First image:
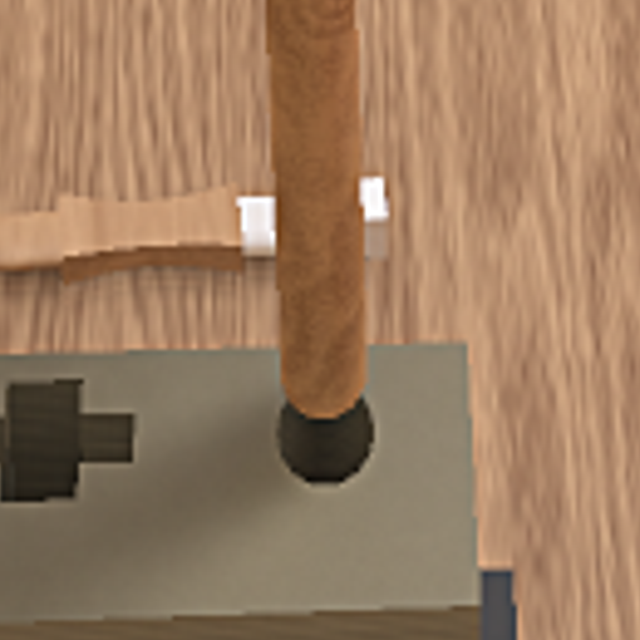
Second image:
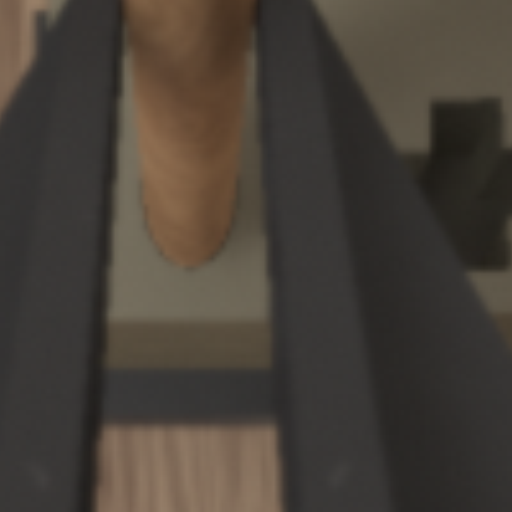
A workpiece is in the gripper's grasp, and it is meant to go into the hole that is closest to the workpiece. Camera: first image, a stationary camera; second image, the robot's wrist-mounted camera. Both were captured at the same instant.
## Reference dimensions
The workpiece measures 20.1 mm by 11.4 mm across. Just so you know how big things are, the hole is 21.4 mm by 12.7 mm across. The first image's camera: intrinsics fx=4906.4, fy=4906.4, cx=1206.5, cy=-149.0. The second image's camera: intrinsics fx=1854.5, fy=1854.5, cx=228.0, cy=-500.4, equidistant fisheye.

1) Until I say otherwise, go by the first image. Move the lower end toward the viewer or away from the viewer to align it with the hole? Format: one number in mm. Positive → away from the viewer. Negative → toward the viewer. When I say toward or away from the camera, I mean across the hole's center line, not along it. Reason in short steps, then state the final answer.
The first image: lower end at (324, 368), hole at (325, 431)
The second image: lower end at (189, 190), hole at (189, 189)
Let g be the gap along the axis, d the offset away from the first image's camera, and s the offset to the right in the first image
s ≈ -0.1 mm
In the first image it looks 8.3 mm out along the axis: 0.75 g + 0.66 d = 8.3
In the second image it looks -0.1 mm out along the axis: 0.23 g - 0.97 d + 0.09 s = -0.1
Solving: g = 9.1 mm, d = 2.2 mm
=> -2.2
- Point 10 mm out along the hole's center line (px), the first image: (325, 374)
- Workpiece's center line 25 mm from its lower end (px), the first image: (318, 220)
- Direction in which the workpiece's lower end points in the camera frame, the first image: [-0.07, 0.82, 0.56]
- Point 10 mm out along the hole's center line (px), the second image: (187, 171)
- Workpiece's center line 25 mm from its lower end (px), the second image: (189, 140)
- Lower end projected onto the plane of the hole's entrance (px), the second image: (190, 205)
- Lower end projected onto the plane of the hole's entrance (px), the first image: (324, 420)

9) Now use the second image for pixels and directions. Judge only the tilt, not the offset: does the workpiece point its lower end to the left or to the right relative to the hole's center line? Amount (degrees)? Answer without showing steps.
Left, 1°
